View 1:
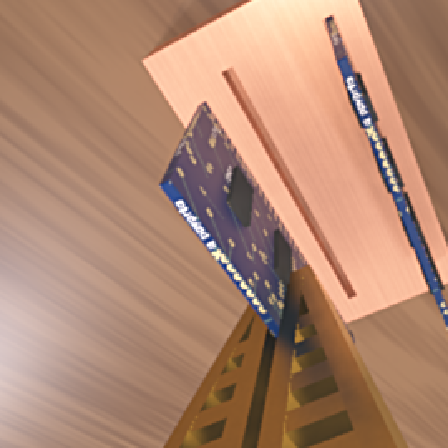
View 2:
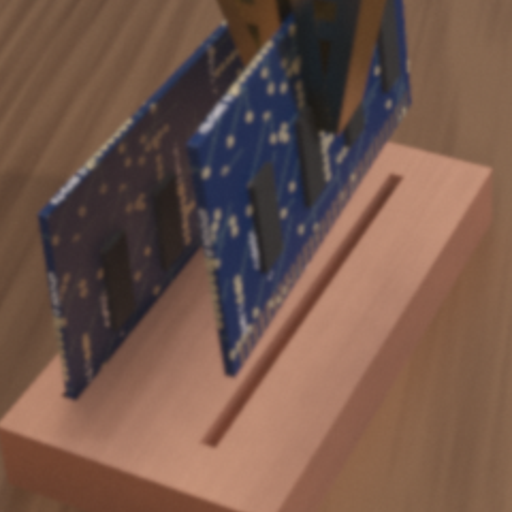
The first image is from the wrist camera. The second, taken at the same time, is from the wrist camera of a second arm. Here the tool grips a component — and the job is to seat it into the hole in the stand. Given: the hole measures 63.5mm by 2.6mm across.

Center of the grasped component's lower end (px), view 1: (288, 238)
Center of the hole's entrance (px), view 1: (300, 201)
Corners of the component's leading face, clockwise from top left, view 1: (202, 110), (209, 105), (351, 331), (345, 333)
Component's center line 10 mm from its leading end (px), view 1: (289, 261)
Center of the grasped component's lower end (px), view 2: (327, 227)
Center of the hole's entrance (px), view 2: (311, 296)
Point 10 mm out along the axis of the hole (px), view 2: (308, 245)
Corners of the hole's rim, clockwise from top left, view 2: (389, 173), (404, 177), (216, 447), (199, 442)
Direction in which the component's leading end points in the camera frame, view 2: [0.06, 0.86, 0.50]
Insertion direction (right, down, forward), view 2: [0.01, 0.87, 0.49]
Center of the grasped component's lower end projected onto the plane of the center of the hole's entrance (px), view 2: (331, 301)
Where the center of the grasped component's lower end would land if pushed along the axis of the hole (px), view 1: (289, 208)
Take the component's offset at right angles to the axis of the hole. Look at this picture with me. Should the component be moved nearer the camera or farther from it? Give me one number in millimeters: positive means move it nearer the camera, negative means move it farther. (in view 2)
-1.2 mm
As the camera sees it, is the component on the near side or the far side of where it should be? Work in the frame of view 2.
the near side
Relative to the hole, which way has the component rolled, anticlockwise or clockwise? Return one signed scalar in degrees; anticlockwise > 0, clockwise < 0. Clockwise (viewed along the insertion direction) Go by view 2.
2
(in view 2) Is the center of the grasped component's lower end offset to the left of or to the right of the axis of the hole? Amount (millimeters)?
Right, 2.9 mm
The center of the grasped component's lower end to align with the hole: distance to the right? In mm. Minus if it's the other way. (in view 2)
-2.9
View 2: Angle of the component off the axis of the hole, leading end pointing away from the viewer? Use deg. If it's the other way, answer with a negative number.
0
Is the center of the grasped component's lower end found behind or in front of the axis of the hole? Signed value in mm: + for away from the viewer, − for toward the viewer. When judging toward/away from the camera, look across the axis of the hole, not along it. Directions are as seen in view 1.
1.7
